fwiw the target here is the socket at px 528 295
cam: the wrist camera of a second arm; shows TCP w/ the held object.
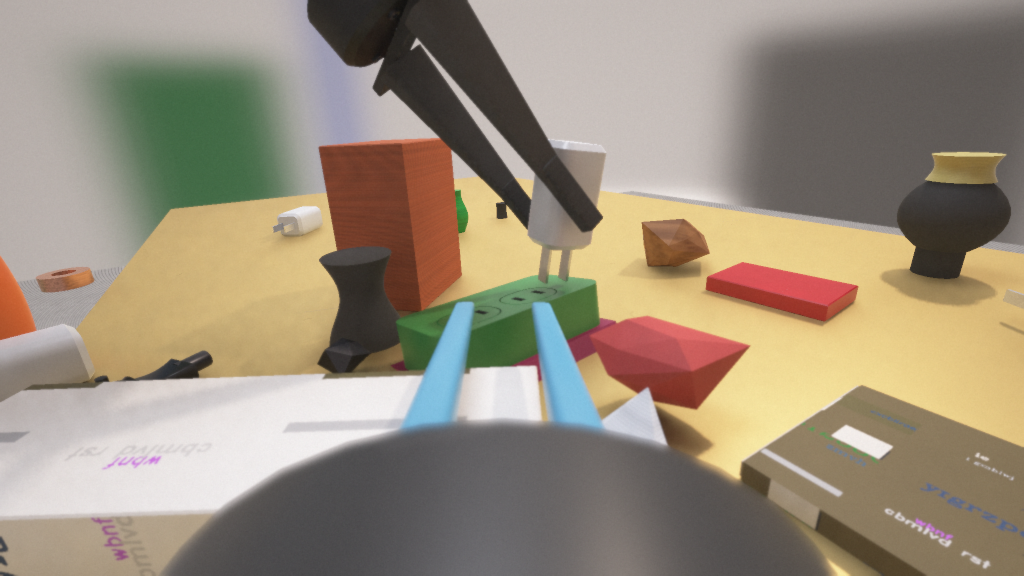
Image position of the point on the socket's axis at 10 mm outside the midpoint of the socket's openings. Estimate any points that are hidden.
(525, 275)
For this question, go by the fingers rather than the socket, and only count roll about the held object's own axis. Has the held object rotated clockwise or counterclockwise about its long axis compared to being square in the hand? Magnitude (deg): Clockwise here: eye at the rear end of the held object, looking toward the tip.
counterclockwise, 6.4°
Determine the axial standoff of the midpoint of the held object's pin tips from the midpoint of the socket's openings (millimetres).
3.4 mm
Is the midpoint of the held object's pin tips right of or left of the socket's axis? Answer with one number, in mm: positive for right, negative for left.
12.8
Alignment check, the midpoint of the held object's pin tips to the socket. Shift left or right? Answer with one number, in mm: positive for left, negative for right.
12.8
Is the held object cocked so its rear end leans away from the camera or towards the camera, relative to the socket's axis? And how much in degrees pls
towards, 5.3°
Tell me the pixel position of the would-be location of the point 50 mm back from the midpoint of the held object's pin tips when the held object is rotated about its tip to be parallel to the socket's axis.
(541, 178)
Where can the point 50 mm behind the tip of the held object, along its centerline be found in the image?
(567, 178)
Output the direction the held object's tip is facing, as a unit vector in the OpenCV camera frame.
[-0.11, 0.94, 0.33]
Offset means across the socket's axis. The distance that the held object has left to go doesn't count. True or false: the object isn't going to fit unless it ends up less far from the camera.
True
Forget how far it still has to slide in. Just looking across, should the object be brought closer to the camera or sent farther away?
closer
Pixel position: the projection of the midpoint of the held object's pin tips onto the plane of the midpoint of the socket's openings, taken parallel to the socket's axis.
(553, 287)
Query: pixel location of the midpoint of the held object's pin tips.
(552, 280)
